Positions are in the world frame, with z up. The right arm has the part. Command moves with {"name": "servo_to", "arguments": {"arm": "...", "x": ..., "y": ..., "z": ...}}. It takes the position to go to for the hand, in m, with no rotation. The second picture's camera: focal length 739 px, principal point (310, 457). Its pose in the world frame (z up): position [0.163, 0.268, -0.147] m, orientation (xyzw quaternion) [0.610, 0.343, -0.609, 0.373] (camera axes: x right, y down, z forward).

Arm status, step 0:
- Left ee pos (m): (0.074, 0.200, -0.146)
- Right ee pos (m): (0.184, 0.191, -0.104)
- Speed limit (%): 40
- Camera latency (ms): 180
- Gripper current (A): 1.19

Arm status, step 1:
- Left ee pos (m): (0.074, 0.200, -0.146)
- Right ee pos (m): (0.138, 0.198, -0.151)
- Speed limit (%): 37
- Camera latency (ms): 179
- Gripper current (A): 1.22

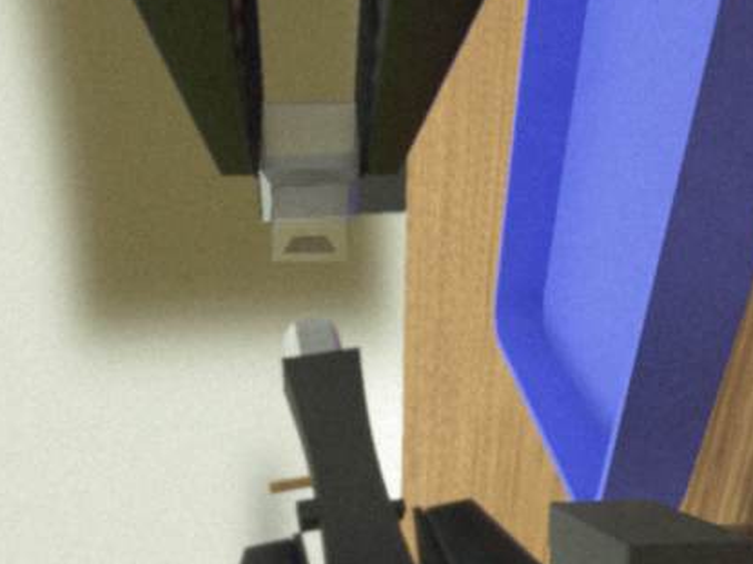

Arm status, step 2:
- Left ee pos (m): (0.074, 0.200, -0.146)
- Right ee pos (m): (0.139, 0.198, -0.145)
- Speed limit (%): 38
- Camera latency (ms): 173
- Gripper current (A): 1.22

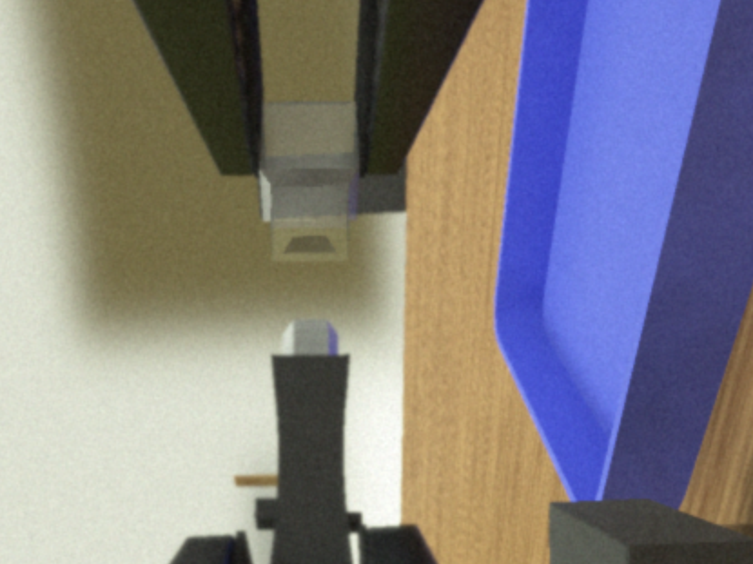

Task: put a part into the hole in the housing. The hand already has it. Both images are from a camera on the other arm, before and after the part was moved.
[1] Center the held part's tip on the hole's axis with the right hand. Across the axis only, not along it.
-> {"name": "servo_to", "arguments": {"arm": "right", "x": 0.139, "y": 0.198, "z": -0.145}}
